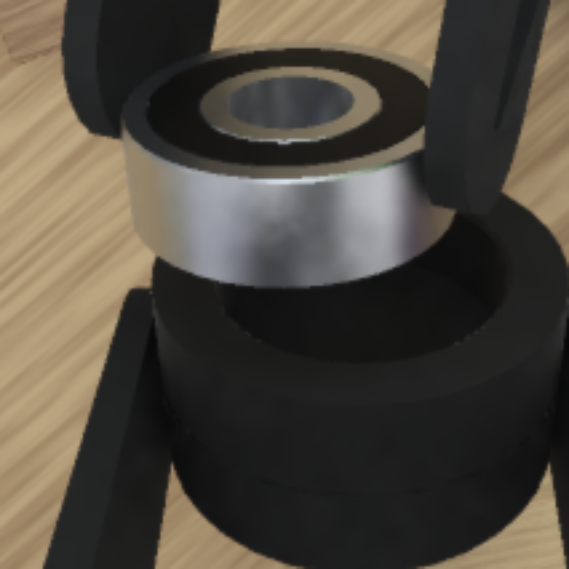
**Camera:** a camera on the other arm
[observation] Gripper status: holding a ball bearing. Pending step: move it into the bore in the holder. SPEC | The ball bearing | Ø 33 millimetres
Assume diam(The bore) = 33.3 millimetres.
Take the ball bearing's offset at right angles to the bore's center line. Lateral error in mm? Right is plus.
-7.0 mm
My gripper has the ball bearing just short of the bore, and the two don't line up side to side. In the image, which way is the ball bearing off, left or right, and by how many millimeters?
Left, 7.0 mm
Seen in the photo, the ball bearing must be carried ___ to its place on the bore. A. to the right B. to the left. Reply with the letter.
A
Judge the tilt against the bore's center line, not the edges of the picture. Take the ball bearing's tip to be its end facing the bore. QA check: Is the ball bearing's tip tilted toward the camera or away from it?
The tip is tilted 3° toward the camera.
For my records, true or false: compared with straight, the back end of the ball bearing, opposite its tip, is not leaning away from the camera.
False
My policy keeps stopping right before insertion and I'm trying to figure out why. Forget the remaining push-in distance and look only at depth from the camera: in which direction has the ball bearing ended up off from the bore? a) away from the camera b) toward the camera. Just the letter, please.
b
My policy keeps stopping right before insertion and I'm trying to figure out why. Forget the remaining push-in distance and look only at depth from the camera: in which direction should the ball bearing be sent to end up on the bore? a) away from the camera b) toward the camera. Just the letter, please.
a
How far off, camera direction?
6.3 mm too close to the camera.
